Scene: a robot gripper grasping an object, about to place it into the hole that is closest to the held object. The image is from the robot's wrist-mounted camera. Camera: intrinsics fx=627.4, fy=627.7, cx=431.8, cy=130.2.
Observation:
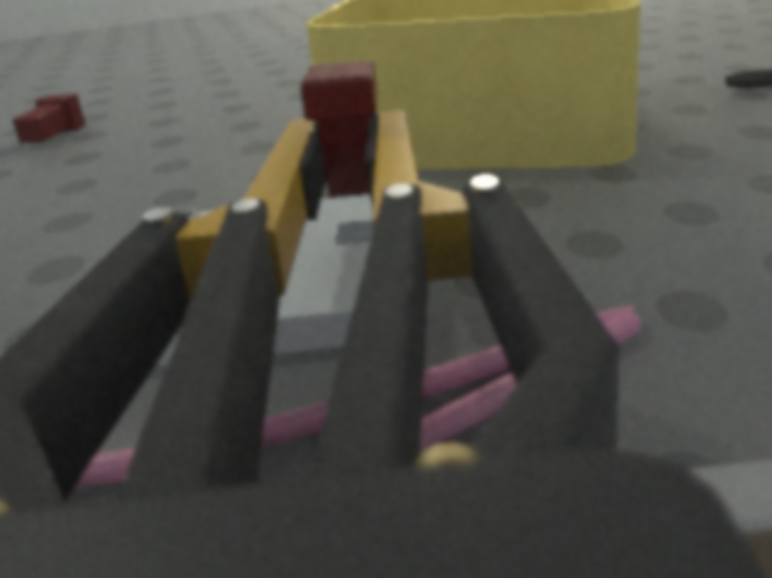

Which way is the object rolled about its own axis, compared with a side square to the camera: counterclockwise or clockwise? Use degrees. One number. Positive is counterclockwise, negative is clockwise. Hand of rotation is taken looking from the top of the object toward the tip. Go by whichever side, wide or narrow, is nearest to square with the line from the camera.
-6
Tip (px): [354, 188]
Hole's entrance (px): [359, 231]
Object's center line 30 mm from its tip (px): [339, 76]
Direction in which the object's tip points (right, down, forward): [0.08, 0.94, 0.33]
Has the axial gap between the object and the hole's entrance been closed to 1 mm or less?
No
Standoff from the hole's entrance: 12.7 mm
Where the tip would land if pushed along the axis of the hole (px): [359, 231]
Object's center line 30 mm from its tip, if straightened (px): [339, 76]
